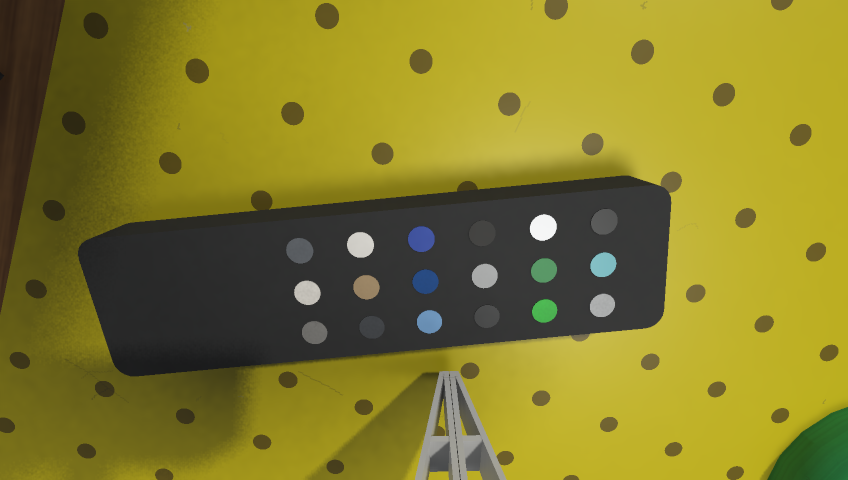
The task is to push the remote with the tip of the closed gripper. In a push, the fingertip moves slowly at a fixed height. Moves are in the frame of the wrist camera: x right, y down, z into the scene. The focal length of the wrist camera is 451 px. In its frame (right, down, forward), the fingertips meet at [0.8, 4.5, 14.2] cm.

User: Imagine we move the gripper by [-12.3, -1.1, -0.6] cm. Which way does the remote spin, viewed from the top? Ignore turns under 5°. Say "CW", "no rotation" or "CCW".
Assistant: no rotation

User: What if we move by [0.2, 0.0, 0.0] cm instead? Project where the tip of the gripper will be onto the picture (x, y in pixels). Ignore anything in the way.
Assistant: [456, 382]

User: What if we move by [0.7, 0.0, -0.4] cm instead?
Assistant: [473, 386]

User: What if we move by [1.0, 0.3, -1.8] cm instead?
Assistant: [487, 412]
